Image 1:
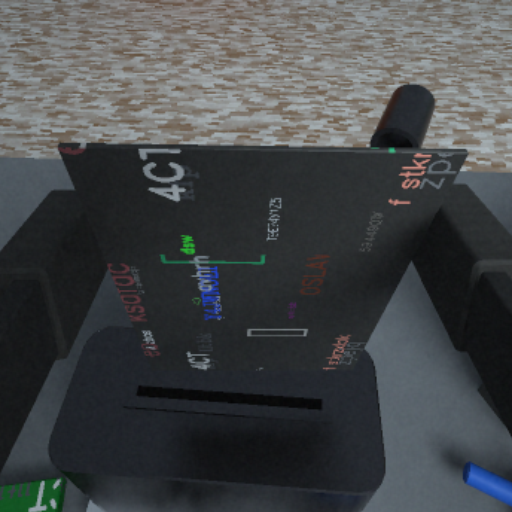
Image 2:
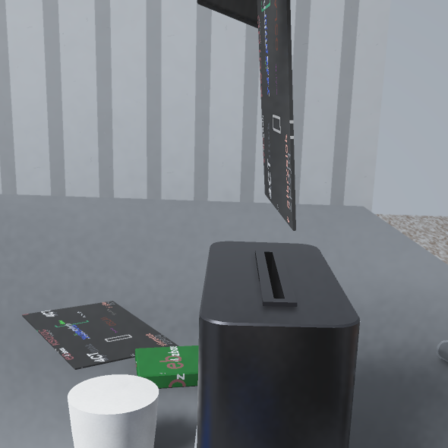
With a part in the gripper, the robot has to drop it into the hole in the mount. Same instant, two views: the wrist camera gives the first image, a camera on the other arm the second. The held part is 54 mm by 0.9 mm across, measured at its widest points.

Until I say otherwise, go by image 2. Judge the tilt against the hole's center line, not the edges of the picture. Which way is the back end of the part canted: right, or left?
It's canted left.
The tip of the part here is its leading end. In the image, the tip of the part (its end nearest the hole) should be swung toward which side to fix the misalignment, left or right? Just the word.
left
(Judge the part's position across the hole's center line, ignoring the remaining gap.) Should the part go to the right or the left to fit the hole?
It should go to the left.
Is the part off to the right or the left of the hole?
It's off to the right.
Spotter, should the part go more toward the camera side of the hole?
No
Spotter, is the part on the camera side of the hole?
Yes
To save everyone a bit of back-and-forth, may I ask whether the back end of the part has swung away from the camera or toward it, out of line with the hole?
Toward
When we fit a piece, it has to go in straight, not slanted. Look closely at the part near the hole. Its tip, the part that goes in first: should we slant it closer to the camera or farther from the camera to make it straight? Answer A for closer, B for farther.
A
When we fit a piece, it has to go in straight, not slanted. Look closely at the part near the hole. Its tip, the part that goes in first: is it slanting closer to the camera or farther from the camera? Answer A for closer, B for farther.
B
